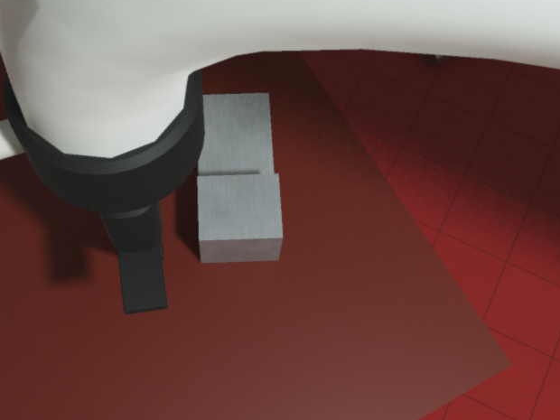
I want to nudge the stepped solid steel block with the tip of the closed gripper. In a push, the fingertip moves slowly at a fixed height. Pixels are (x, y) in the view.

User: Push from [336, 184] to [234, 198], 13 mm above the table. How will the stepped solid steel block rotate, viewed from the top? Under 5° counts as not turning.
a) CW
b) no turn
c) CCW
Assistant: b
